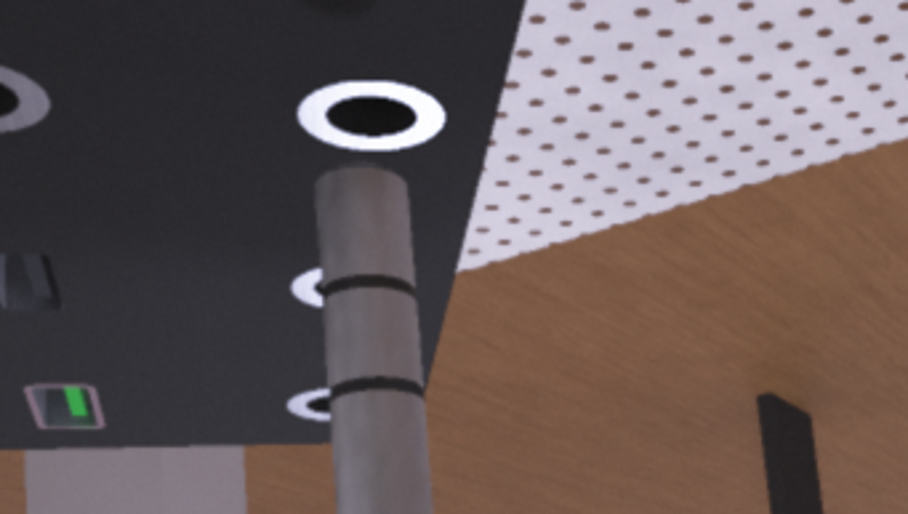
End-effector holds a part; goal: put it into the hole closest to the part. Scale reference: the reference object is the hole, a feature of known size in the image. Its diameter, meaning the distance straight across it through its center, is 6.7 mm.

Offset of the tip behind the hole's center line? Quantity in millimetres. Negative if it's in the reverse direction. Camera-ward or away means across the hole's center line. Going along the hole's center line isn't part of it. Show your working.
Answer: Tip at (360, 175), hole at (372, 116)
Gap along the axis ≈ 6.6 mm
Pushed straight in, it lands at (354, 92)
Its miss has a component of 24.0 px toward the viewer
Scale that way ≈ 6.68 px/mm
Offset = 24.0 / 6.68 = 3.6 mm
Answer: -3.6
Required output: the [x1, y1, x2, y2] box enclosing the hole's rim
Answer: [325, 94, 418, 137]
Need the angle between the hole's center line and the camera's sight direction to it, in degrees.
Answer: 62 degrees
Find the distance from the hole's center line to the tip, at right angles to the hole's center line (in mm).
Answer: 3.8 mm
